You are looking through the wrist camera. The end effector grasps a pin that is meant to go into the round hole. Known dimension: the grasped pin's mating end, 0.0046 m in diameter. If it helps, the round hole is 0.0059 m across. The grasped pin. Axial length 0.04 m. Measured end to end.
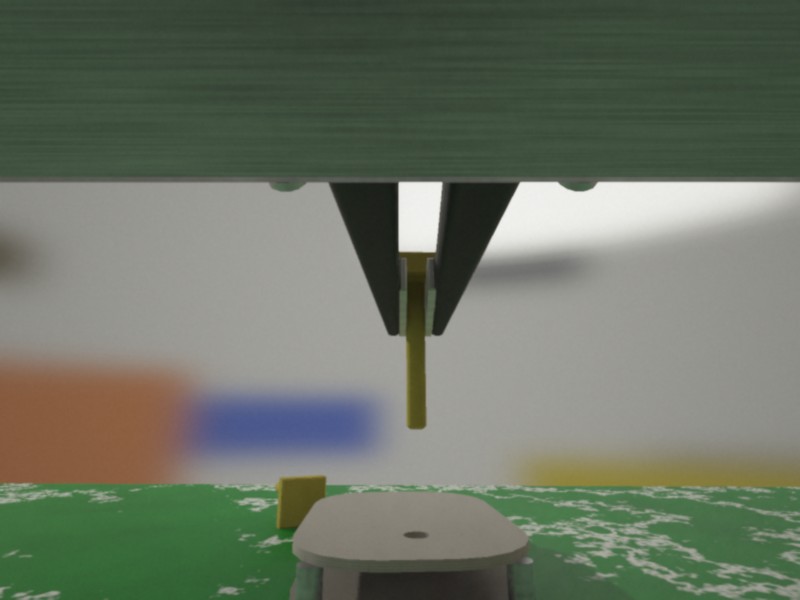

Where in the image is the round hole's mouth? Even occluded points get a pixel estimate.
(416, 534)
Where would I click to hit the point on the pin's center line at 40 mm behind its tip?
(414, 264)
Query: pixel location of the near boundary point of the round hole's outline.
(416, 538)
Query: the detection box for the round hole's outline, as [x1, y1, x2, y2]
[403, 531, 430, 538]
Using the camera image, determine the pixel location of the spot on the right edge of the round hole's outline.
(430, 535)
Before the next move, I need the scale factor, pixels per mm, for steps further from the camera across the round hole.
1.2
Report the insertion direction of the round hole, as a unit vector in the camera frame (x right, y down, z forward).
[0.00, 0.97, -0.26]
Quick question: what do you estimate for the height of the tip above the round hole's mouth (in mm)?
21.8 mm
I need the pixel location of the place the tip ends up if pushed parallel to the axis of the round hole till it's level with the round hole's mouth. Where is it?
(417, 534)
